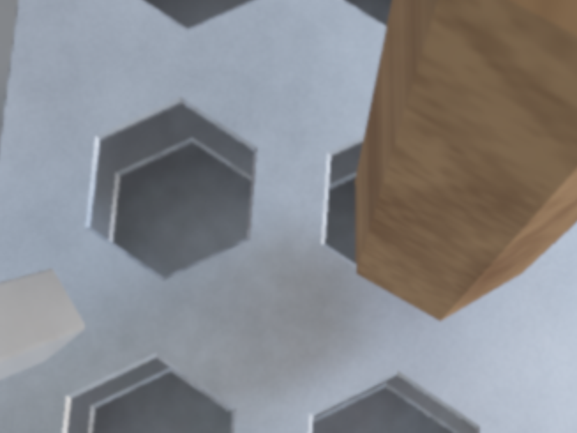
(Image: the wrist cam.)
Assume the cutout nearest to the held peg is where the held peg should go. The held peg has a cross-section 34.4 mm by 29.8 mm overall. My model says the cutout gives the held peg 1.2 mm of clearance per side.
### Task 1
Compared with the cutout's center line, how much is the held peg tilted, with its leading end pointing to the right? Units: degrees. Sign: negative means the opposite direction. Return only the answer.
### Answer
0

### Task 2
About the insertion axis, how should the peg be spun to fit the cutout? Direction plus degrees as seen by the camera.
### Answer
CW 4°

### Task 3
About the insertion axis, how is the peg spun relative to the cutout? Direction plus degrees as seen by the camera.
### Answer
CCW 4°

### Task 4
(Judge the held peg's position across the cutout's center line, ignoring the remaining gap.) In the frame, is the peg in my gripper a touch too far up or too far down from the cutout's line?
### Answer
down

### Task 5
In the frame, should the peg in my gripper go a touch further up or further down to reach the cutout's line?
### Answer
up

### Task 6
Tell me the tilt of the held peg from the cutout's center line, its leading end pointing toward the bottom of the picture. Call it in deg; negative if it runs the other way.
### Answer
0
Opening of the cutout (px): (406, 203)
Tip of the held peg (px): (437, 226)
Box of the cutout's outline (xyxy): [325, 121, 486, 288]
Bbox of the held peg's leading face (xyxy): [355, 140, 521, 315]
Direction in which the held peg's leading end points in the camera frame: [0.00, 0.22, 0.98]
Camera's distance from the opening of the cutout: 25.5 cm
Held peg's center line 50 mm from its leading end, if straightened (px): (478, 154)
